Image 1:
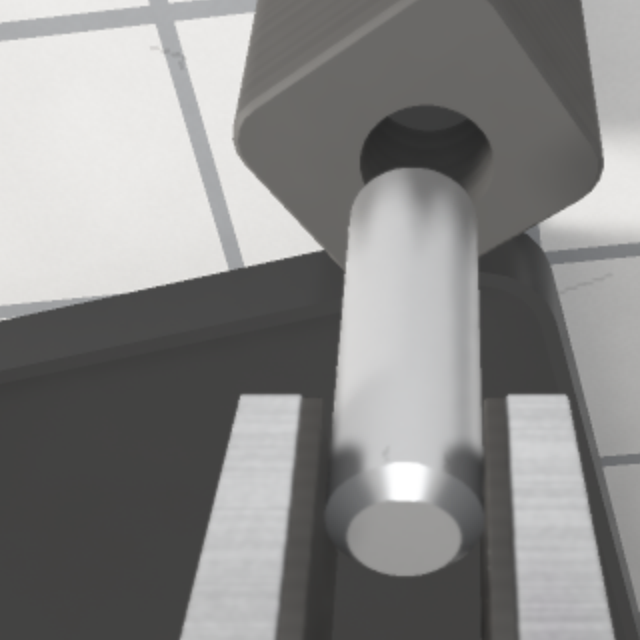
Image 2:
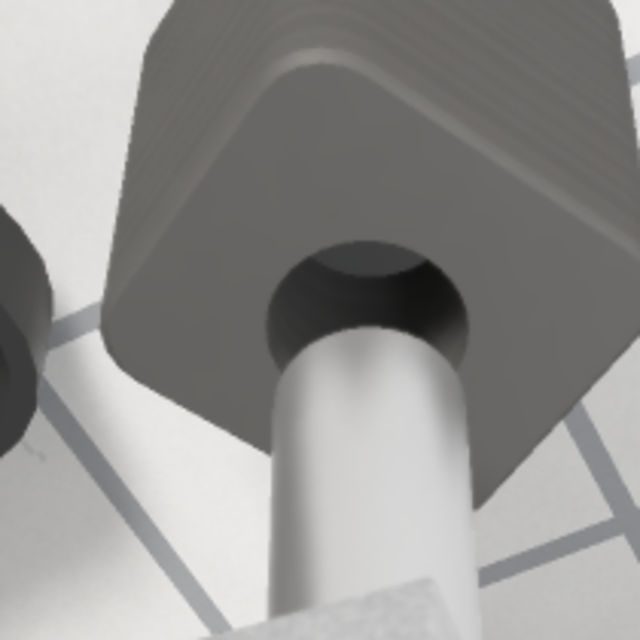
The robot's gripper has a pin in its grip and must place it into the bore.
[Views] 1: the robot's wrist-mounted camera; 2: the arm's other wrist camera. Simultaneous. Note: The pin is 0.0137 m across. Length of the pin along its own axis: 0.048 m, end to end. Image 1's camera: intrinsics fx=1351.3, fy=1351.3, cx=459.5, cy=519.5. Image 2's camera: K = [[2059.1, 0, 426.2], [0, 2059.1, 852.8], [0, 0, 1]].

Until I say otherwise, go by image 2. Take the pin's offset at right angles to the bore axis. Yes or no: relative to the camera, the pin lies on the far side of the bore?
No
